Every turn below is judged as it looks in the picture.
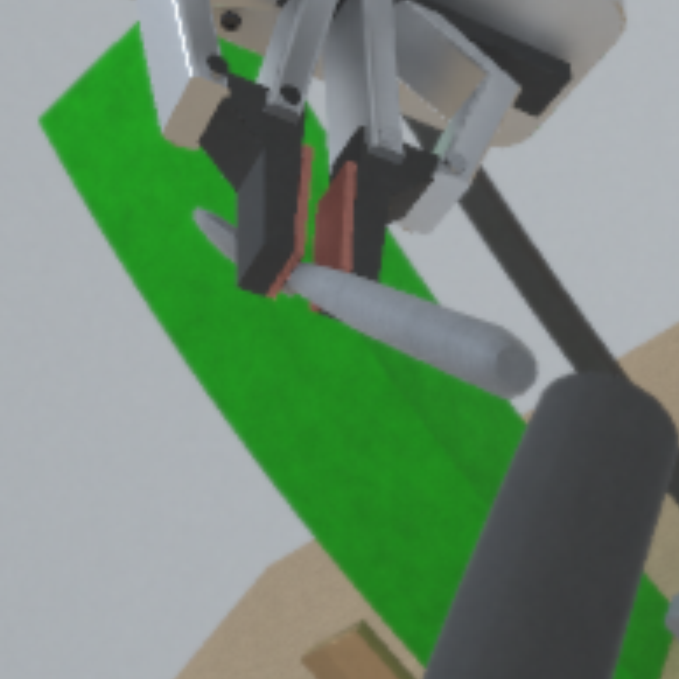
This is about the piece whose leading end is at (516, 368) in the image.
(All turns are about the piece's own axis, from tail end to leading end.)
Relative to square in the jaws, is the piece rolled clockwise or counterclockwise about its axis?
Clockwise
